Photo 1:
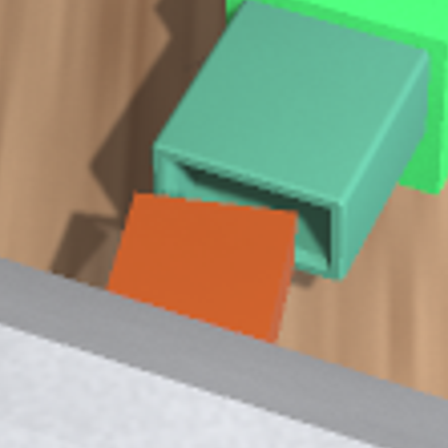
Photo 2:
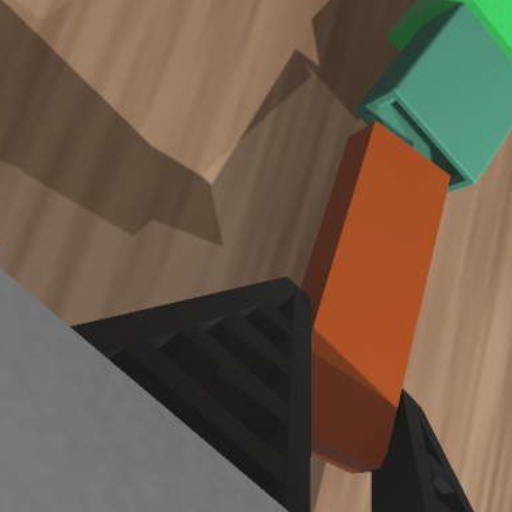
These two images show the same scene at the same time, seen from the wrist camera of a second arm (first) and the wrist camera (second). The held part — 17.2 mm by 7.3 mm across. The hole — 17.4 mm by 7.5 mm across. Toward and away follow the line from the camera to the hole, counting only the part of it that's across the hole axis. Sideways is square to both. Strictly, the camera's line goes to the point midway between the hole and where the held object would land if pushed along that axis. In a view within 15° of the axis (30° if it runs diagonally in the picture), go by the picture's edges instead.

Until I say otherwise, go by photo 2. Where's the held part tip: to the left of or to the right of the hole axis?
left
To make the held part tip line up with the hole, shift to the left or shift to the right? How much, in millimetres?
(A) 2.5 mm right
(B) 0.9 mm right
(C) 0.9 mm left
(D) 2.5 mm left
B
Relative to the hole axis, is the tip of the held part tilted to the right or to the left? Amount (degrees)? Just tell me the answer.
left, 17°
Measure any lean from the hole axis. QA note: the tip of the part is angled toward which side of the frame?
Left
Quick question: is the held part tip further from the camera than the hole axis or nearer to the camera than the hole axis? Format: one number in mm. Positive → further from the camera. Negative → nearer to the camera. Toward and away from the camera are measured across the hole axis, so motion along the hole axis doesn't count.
-2.1
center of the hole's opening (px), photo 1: [247, 215]
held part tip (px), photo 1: [214, 230]
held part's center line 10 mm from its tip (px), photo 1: [199, 288]
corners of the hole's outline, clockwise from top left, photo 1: [171, 167], [322, 213], [321, 263], [173, 217]
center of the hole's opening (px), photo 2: [413, 146]
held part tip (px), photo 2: [399, 156]
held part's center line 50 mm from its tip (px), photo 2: [323, 436]
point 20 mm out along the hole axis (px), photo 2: [354, 228]
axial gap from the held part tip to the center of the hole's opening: 4.9 mm
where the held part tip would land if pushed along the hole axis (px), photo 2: [413, 137]
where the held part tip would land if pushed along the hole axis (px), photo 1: [233, 200]
